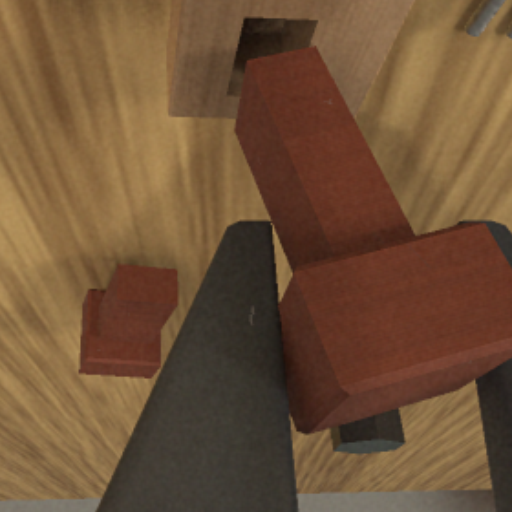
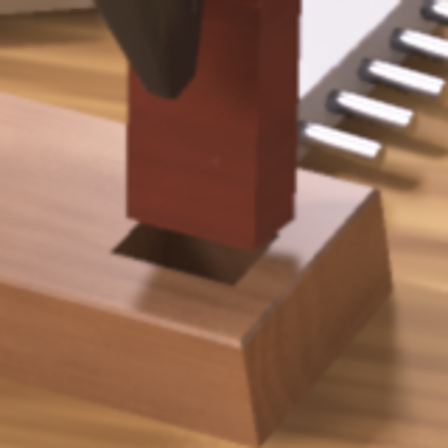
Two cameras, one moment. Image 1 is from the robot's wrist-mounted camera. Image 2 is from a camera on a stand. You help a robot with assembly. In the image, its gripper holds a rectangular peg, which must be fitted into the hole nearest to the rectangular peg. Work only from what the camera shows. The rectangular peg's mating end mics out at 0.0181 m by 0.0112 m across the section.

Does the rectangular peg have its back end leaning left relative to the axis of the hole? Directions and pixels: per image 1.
no

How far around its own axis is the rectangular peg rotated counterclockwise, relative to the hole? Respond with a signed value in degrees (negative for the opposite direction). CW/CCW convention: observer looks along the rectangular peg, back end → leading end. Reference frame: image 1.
3.5

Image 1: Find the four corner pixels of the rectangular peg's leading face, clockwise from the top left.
(246, 60), (315, 45), (294, 116), (234, 130)

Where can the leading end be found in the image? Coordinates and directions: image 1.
(272, 90)

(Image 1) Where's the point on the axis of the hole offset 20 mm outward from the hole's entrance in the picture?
(282, 160)

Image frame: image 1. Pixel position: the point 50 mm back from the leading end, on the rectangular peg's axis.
(409, 388)

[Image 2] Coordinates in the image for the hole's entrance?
(195, 243)

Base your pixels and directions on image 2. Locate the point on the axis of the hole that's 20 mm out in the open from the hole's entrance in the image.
(173, 114)

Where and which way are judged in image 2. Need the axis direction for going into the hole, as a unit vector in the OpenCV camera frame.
[0.06, 0.73, 0.68]

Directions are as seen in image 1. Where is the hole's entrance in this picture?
(269, 60)

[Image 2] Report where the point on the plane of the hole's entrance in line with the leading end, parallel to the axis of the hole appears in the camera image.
(215, 245)

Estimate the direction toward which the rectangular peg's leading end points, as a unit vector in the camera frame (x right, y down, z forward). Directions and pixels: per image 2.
[-0.07, 0.86, 0.51]

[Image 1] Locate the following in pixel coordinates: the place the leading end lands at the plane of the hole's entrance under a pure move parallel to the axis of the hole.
(269, 71)

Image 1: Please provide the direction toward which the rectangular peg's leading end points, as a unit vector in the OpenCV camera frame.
[-0.26, -0.83, 0.49]

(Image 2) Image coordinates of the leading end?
(210, 218)

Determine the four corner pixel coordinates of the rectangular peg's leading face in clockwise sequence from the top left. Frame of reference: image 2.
(125, 218), (168, 187), (295, 219), (253, 250)

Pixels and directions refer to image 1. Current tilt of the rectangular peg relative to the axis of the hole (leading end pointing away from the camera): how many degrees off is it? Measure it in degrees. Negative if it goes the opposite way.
-5.5

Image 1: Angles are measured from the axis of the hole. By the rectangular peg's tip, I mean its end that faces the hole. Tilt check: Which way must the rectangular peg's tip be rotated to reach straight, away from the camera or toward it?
The tip must be rotated 5.5° away from the camera.

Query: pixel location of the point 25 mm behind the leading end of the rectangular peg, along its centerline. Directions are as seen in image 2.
(214, 32)

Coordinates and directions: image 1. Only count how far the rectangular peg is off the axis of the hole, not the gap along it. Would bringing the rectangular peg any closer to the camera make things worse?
No

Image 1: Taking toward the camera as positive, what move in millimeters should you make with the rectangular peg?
2.6 mm

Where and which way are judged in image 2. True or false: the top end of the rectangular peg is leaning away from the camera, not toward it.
True
